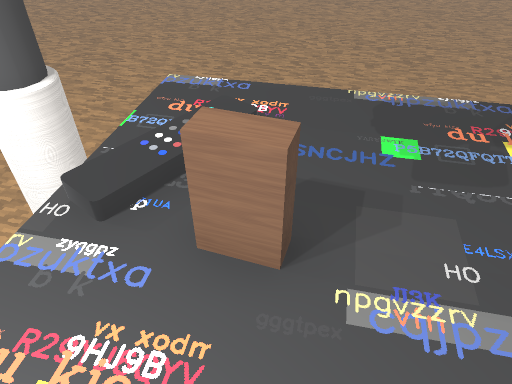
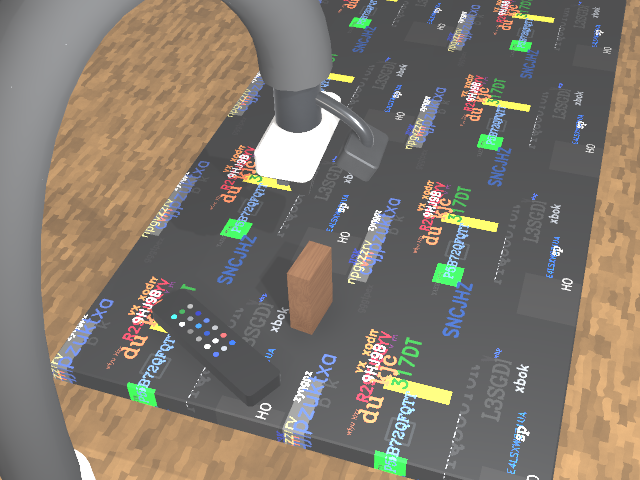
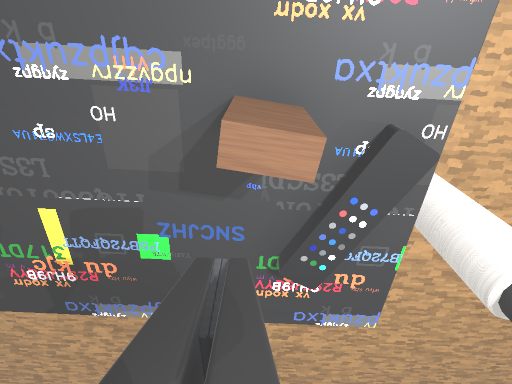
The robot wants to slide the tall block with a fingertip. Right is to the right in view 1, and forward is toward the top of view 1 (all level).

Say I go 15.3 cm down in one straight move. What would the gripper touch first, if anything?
The tall block
